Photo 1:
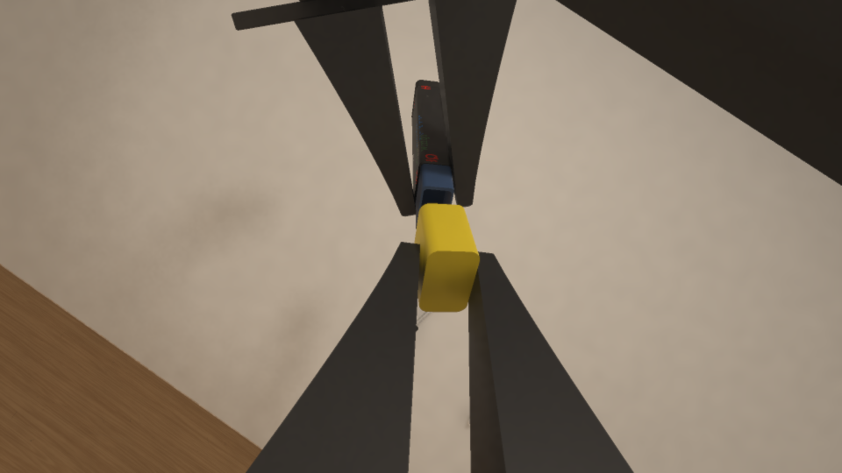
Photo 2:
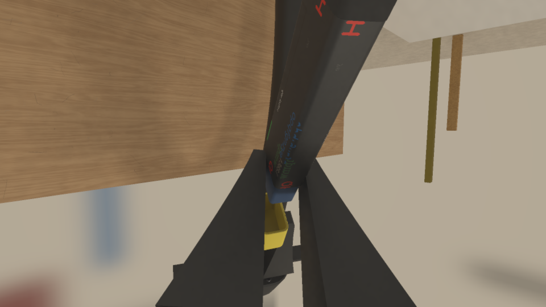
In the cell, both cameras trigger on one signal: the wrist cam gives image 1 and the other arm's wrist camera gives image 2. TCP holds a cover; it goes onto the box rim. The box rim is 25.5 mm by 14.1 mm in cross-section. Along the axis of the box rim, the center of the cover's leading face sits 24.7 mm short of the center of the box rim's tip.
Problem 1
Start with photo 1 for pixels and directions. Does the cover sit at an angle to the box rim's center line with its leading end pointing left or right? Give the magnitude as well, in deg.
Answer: 5 degrees left
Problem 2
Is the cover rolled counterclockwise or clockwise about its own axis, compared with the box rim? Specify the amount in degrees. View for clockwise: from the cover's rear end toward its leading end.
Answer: 0 degrees
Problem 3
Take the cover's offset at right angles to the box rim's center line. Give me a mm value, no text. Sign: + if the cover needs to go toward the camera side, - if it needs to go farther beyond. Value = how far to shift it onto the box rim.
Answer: -7.0
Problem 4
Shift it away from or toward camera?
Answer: Away
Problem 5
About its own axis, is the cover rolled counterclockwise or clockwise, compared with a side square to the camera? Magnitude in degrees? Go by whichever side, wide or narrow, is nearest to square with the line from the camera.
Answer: 18 degrees clockwise
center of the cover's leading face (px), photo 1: [437, 234]
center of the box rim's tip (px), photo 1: [434, 210]
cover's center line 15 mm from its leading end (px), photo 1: [443, 259]
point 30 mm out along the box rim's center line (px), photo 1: [437, 256]
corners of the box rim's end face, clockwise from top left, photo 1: [422, 185], [455, 188], [445, 233], [415, 231]
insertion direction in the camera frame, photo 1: [-0.02, -0.65, 0.76]
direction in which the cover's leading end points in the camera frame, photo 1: [-0.10, -0.62, 0.78]
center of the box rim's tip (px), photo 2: [276, 183]
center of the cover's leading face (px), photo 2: [270, 211]
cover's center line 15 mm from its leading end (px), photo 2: [268, 221]
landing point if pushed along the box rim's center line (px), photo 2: [278, 193]
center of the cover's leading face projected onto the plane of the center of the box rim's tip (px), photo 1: [434, 197]
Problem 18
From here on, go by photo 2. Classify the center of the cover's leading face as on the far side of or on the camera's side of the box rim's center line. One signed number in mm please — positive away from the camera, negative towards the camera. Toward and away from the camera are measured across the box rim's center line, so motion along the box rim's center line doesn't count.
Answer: -6.3
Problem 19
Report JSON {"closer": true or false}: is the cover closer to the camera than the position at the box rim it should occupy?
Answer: {"closer": true}
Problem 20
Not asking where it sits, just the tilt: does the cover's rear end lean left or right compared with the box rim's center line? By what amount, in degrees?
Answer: 5 degrees right
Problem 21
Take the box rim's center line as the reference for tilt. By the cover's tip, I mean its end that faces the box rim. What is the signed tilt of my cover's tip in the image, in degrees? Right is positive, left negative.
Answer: -5°
